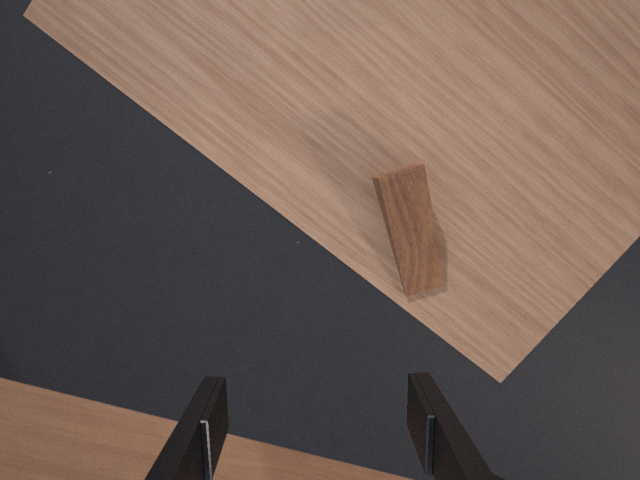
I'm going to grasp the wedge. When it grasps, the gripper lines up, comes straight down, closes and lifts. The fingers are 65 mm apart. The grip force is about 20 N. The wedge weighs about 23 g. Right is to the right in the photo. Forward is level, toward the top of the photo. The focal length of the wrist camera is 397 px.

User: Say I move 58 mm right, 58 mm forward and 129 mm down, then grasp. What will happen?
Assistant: It's held firmly, and lifts cleanly.
